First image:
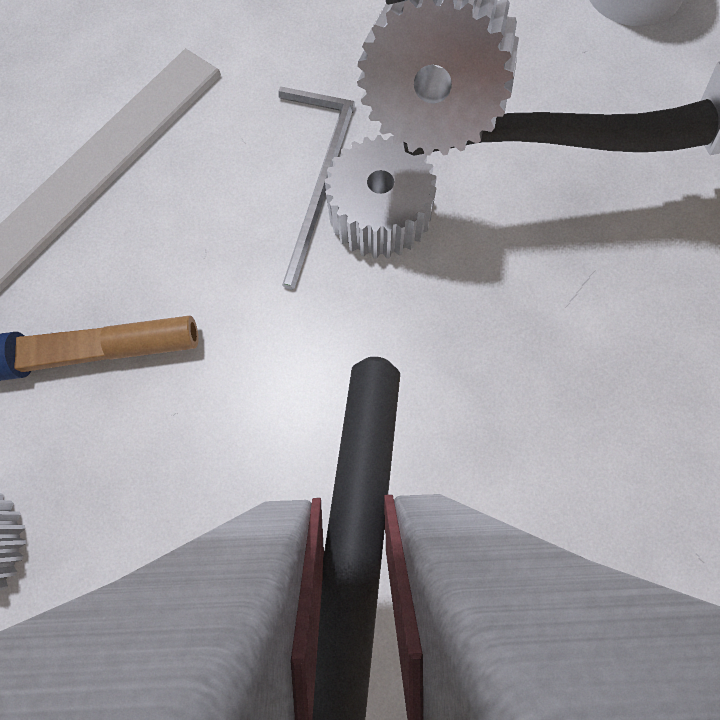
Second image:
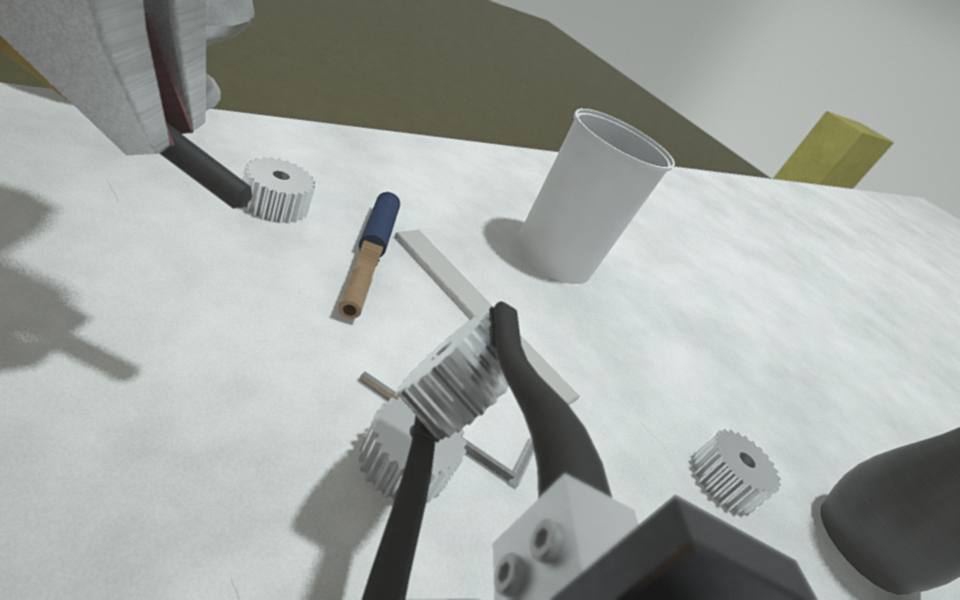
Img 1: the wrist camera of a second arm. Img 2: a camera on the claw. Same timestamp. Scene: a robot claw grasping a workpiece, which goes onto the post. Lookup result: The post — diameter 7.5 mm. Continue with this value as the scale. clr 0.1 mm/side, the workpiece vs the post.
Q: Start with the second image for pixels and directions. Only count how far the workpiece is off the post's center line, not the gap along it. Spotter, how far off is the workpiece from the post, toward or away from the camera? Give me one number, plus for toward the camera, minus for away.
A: +5 mm

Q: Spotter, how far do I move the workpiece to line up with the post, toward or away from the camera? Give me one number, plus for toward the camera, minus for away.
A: -5 mm

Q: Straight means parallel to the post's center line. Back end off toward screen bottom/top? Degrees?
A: Toward screen bottom, 11°

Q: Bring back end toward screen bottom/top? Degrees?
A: Toward screen top, 11°

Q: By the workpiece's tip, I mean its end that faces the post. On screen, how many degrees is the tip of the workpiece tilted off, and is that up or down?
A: 11°, up
